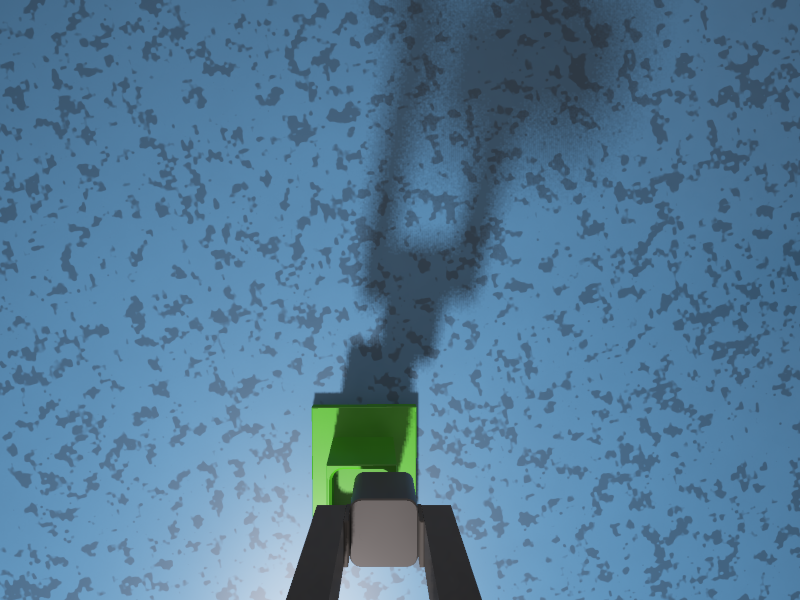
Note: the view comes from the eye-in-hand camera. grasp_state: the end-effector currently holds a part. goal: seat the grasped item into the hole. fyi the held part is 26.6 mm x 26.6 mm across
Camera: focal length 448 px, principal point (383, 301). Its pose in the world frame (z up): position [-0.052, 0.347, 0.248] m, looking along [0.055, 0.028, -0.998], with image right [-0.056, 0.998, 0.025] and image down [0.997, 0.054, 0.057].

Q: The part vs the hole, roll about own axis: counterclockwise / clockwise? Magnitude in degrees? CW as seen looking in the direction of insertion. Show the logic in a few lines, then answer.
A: Across its leading end, its midline runs from (355, 500) to (412, 500)
Matched to the hole, that would run from (355, 500) to (412, 500)
So it's rolled about 0°
So: 0°
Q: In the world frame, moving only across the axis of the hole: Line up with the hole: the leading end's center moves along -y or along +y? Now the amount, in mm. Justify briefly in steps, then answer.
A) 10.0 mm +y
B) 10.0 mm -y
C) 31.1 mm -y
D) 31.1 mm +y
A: Move right ≈ -10.2 mm, along [-0.05, 1.00, 0.00]
Move farther from the camera ≈ 3.9 mm, along [1.00, 0.05, 0.00]
y: -10.2 × 1.0 + 3.9 × 0.05 = -10.0 mm
So: B
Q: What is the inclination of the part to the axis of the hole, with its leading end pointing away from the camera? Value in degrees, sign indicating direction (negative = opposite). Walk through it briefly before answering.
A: If it were straight, the part would be seen about 27° from end-on
It's seen about 24° from end-on
Its rear end leans 27 - 24 = 3° closer to the camera, so its leading end points farther from the camera
So: 3
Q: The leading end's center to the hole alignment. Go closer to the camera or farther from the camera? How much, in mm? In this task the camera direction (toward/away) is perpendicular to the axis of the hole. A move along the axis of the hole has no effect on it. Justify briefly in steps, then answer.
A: Leading end at (383, 500), hole at (361, 499)
Gap along the axis ≈ 9.4 mm
Pushed straight in, it lands at (383, 490)
Its miss has a component of 8.2 px closer to the camera
Scale that way ≈ 2.07 px/mm
Offset = 8.2 / 2.07 = 4.0 mm
So: Farther, 4.0 mm
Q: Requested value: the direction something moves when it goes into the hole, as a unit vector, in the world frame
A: [0.00, 0.00, -1.00]
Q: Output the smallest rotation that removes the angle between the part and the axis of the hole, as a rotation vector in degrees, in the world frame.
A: [-2, 3, 0]
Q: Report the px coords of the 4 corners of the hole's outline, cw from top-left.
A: (331, 470), (391, 469), (391, 527), (331, 528)
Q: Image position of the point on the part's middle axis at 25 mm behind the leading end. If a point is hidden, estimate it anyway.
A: (383, 529)
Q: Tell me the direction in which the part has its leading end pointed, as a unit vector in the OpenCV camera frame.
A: [0.00, 0.00, 1.00]
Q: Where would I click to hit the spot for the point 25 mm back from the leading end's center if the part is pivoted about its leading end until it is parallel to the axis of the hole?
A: (385, 532)
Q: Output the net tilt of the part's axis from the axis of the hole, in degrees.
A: 4°
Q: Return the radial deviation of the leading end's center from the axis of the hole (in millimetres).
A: 10.9 mm
